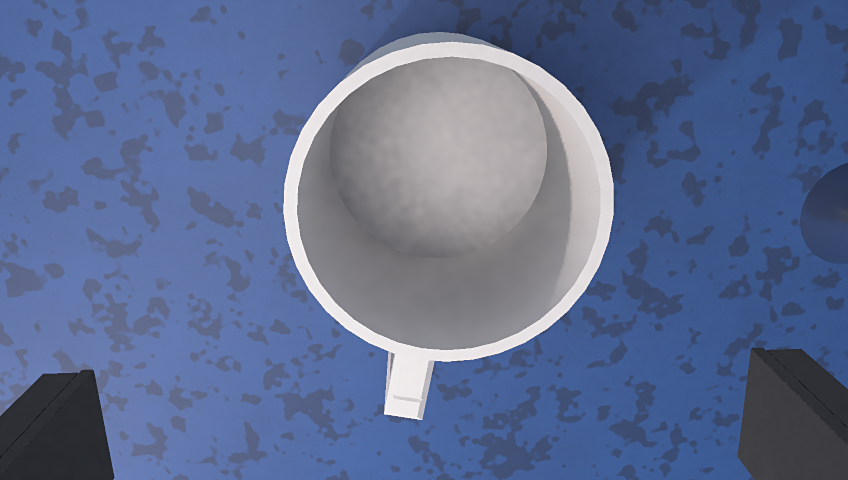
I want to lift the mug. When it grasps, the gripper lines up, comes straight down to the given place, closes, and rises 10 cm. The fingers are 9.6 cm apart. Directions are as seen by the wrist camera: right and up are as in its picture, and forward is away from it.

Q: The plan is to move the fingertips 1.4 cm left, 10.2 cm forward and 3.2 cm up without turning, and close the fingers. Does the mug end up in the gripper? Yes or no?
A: Yes
